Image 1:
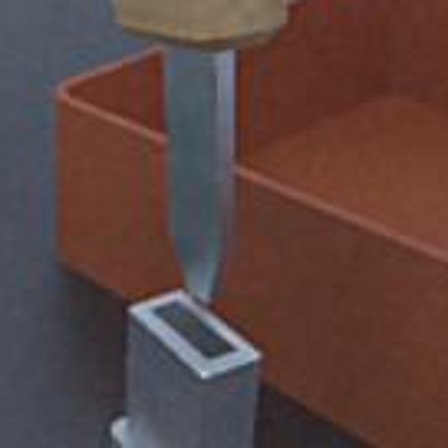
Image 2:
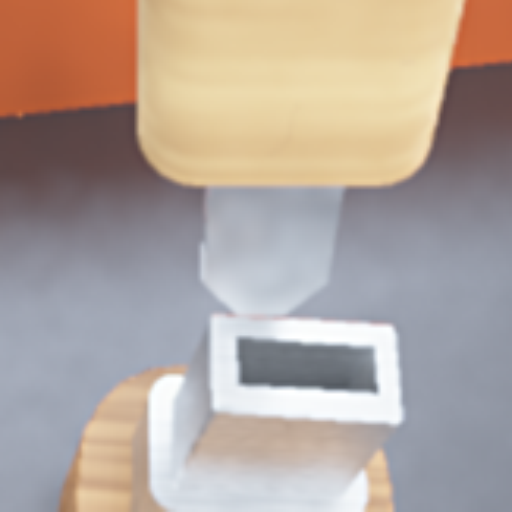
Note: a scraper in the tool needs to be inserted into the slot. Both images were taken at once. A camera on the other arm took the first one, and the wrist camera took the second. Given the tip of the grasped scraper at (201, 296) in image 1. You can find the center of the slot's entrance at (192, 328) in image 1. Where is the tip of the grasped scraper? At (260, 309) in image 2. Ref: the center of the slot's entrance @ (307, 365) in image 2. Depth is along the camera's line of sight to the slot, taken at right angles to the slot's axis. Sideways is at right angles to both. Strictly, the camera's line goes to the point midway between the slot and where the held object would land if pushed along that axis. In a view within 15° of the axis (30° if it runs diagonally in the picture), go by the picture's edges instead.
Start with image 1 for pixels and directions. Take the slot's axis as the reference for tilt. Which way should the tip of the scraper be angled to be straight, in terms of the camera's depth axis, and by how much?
Away from the camera, 8°

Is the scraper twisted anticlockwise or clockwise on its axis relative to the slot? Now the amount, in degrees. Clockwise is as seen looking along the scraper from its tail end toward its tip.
0°

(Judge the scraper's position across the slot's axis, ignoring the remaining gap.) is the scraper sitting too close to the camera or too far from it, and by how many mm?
too far from the camera, 6.1 mm

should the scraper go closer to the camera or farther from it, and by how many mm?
closer to the camera, 6.1 mm

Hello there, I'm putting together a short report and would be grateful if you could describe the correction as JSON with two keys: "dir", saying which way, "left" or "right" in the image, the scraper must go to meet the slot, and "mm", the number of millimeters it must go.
{"dir": "left", "mm": 0.9}

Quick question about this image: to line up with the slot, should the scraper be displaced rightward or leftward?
It should be displaced leftward.
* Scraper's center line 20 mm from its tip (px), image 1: (198, 151)
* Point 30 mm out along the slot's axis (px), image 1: (206, 111)
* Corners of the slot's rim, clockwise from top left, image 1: (149, 309), (177, 299), (238, 350), (208, 360)
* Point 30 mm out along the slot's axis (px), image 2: (396, 221)
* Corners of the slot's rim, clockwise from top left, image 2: (235, 335), (376, 344), (380, 395), (237, 386)
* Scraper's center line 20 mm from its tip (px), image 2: (271, 205)
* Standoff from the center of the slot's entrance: 1.0 mm
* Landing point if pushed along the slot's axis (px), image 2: (258, 313)
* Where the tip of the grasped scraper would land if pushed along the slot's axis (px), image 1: (201, 303)
